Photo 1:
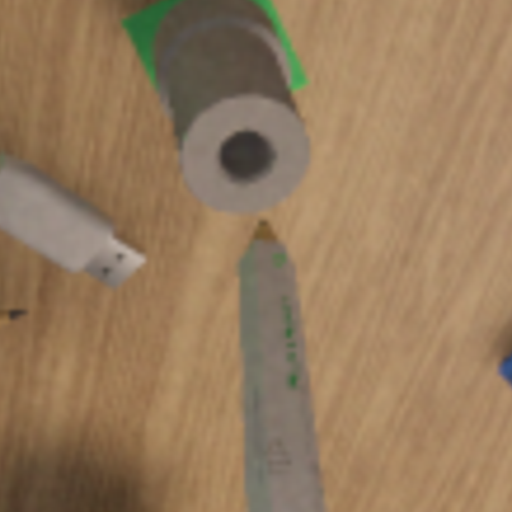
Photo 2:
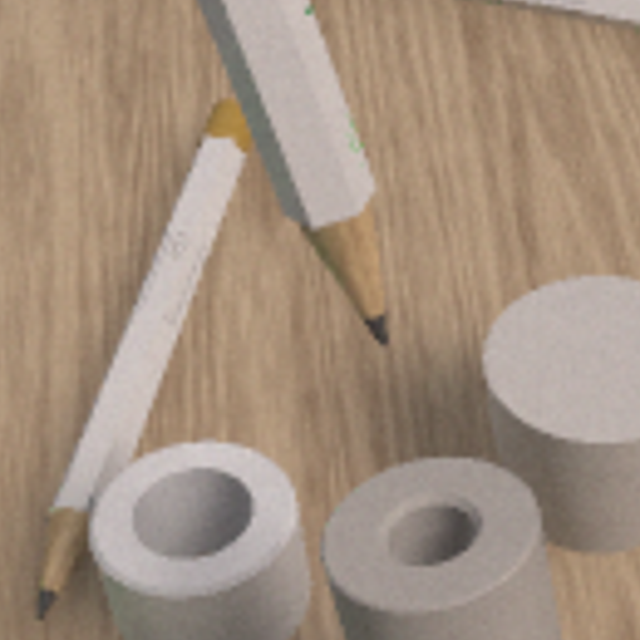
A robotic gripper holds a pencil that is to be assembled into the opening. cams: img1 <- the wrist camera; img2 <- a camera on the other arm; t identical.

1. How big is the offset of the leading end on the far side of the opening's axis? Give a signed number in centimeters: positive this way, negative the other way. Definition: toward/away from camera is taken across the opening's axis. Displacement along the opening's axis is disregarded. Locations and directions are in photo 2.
0.0
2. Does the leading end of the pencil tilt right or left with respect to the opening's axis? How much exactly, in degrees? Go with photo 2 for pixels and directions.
Right, 6°
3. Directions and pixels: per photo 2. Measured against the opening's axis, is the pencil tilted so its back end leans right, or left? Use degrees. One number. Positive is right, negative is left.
-6
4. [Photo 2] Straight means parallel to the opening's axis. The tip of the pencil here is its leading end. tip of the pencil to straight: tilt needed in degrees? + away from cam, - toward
+2°
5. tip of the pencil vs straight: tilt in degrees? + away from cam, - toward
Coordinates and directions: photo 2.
-2°
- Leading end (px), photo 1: (263, 219)
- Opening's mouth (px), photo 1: (245, 156)
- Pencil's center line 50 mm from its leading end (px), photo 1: (275, 373)
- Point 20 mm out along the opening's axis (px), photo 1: (258, 204)
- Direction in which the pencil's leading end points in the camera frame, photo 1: [0.04, -0.42, 0.91]
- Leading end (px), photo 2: (384, 344)
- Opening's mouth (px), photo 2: (429, 528)
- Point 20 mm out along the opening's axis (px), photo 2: (395, 388)
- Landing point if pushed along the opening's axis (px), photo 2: (429, 528)
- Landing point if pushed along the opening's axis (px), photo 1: (245, 156)
